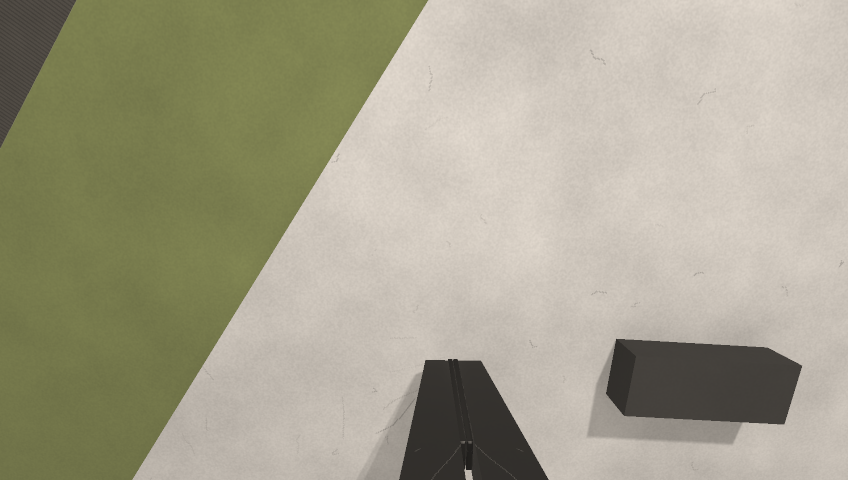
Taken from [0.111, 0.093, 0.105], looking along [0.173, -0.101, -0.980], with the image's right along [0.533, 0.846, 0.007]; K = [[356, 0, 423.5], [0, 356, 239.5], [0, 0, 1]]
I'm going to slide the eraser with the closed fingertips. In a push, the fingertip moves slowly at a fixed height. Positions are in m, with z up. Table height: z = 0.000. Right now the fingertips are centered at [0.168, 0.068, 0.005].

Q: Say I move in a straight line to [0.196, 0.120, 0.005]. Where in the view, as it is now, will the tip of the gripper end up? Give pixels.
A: [642, 355]

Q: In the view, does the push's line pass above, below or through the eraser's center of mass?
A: Above it

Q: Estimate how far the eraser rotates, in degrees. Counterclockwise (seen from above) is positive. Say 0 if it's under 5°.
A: -7
